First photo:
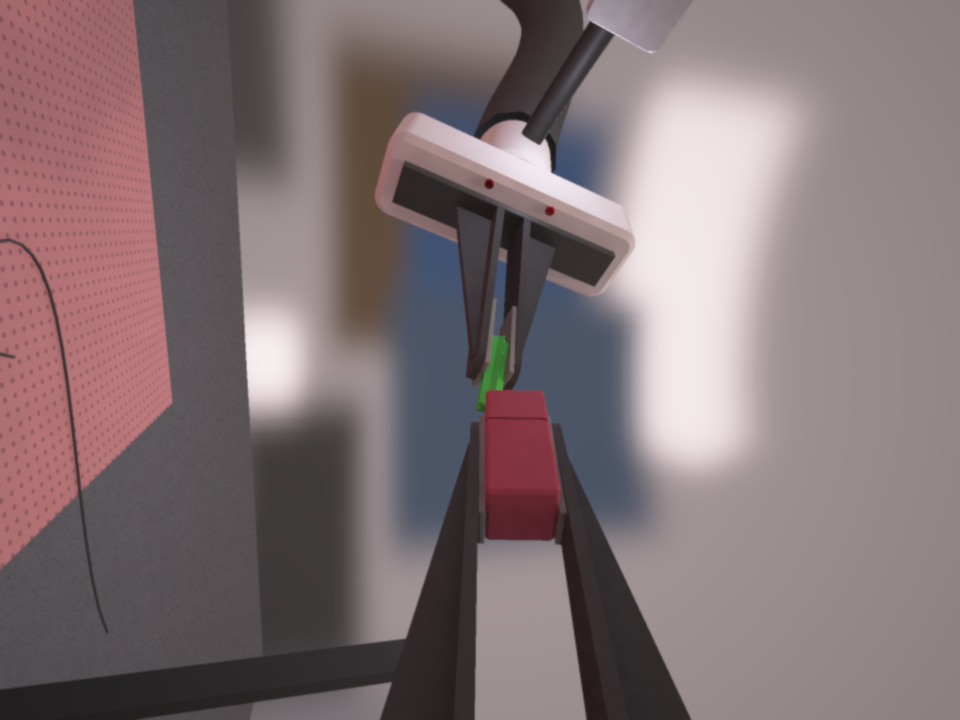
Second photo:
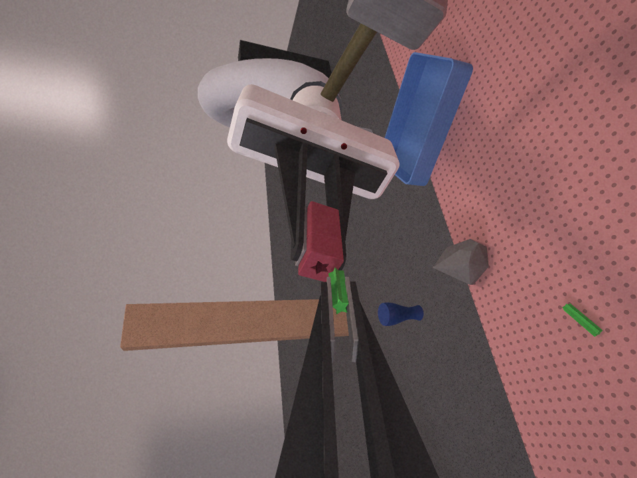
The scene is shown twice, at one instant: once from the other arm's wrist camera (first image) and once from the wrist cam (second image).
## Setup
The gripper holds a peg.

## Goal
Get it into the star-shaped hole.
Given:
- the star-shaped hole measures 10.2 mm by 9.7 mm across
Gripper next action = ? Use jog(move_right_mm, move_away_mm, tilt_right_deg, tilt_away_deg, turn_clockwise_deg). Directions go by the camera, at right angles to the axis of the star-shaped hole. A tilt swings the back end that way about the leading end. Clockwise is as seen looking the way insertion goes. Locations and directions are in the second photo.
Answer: jog(-8.2, -3.5, -1, 20, -2)
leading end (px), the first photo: (486, 409)
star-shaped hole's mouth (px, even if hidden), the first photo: (513, 413)
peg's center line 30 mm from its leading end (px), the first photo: (498, 344)
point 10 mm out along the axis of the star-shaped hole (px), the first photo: (512, 395)
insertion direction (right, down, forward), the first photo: [-0.01, 0.54, -0.84]
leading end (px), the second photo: (336, 273)
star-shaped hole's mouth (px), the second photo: (320, 268)
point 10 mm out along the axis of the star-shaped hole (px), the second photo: (321, 282)
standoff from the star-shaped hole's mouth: 1.3 mm
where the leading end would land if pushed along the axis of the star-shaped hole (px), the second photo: (336, 271)
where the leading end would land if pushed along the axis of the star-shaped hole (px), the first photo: (486, 412)
